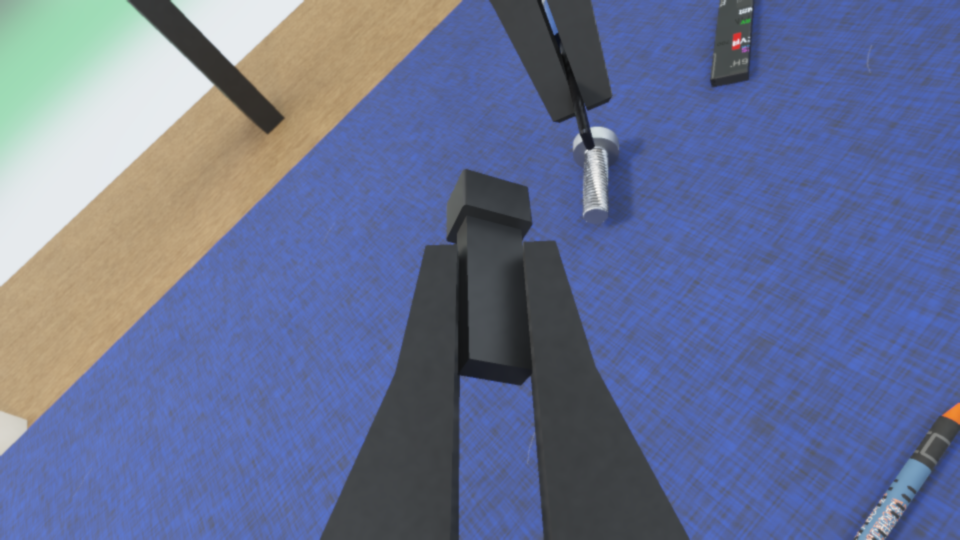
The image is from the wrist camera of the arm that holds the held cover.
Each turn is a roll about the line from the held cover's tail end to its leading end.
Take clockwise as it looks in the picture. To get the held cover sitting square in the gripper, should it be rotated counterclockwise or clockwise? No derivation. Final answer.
Counterclockwise
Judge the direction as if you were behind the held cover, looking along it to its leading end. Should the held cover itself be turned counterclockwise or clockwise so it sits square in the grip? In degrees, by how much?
23.8° counterclockwise
